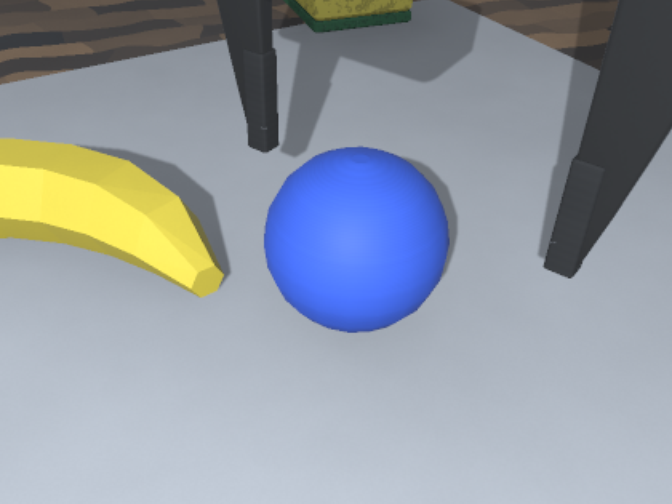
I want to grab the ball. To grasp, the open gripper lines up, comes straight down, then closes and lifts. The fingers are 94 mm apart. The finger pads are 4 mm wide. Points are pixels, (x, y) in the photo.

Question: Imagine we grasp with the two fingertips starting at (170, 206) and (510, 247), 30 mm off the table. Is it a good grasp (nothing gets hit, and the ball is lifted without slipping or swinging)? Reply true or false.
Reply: true
